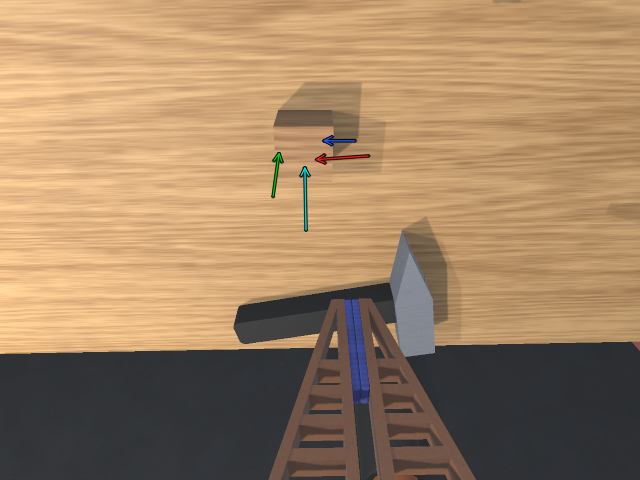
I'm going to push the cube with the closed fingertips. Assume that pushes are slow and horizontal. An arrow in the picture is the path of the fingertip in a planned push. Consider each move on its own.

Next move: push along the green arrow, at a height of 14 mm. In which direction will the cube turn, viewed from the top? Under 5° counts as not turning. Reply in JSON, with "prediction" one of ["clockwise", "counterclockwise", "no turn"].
{"prediction": "clockwise"}

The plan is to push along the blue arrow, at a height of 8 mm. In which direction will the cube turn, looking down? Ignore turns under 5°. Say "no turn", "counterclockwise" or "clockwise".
no turn

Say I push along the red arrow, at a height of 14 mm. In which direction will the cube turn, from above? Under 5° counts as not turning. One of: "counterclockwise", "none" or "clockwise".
clockwise
